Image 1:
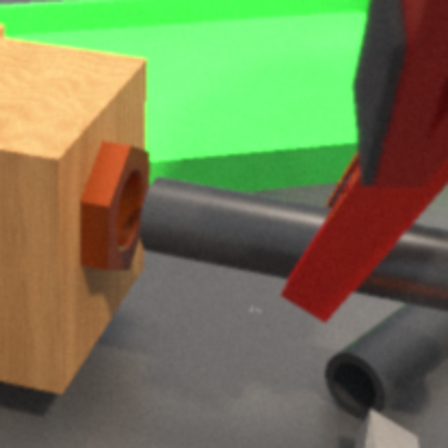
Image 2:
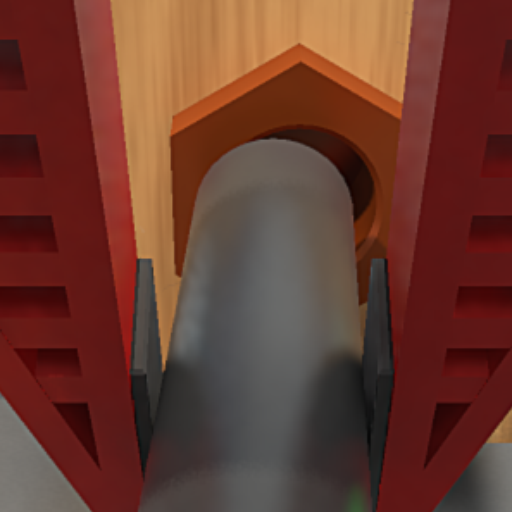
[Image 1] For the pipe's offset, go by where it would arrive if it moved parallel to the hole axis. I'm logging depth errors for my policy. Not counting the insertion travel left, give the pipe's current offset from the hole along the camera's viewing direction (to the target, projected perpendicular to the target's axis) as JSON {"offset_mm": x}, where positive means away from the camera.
{"offset_mm": -3.2}

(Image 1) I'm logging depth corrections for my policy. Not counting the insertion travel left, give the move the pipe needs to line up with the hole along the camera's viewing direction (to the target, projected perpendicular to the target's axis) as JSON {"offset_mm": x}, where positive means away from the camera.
{"offset_mm": 3.2}

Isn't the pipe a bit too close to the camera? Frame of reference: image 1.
Yes
